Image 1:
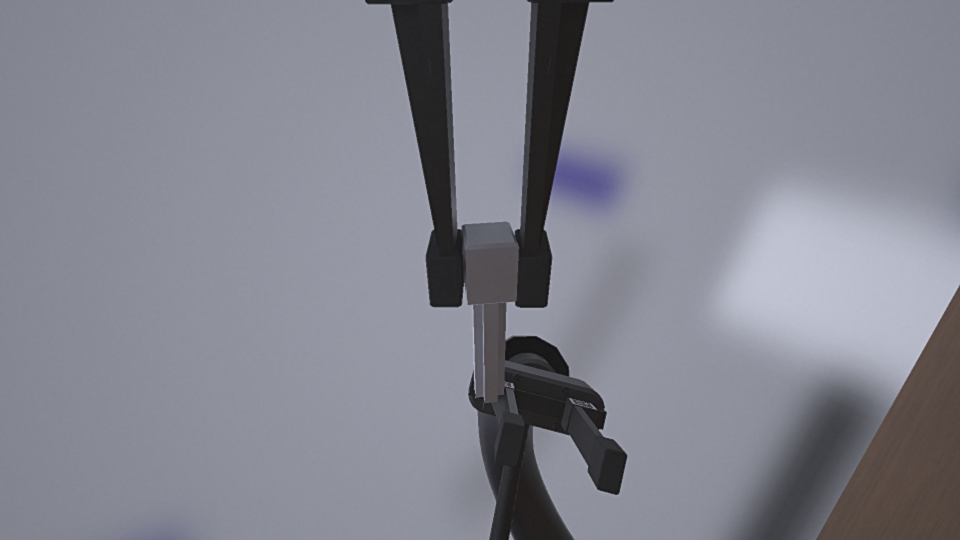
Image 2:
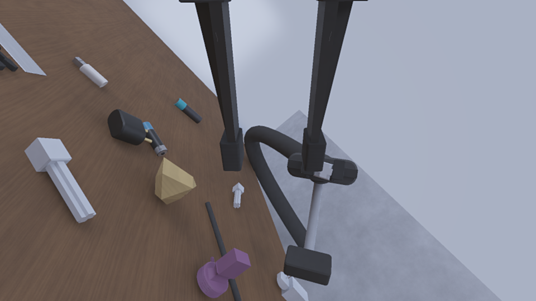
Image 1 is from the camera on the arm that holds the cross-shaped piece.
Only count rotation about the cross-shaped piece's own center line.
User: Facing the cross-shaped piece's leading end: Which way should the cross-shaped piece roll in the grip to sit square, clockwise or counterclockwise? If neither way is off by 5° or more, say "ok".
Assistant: Counterclockwise
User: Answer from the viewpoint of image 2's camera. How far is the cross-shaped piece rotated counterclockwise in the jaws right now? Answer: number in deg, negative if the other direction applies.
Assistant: -8
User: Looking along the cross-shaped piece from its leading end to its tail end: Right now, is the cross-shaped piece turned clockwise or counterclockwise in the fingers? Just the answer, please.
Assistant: Clockwise
